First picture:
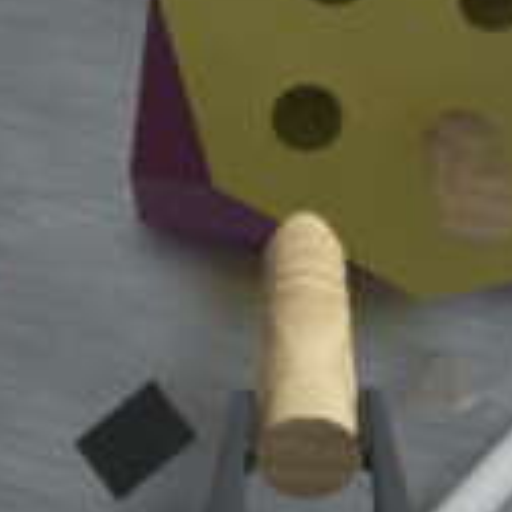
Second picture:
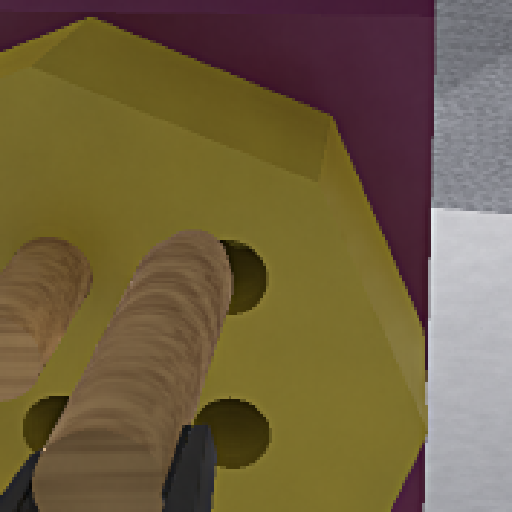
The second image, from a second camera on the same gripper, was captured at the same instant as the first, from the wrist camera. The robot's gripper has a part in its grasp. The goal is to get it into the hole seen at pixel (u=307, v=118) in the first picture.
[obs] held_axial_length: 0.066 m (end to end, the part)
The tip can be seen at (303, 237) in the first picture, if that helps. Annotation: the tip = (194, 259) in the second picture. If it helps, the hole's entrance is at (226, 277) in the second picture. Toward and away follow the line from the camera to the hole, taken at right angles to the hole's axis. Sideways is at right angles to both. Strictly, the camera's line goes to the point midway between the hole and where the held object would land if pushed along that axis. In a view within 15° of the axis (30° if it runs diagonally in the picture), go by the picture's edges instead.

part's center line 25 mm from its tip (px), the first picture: (304, 305)
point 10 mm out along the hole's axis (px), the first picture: (307, 137)
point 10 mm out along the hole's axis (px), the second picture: (219, 300)
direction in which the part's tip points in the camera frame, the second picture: [0.01, -0.27, 0.96]
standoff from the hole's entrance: 26 mm
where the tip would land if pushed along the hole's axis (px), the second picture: (217, 204)
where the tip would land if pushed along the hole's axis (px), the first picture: (302, 180)

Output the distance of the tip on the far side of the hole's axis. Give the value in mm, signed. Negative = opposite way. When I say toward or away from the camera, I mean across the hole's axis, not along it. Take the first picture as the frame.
15

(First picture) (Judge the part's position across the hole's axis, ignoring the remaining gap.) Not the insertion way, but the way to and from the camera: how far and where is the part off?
15 mm too far from the camera
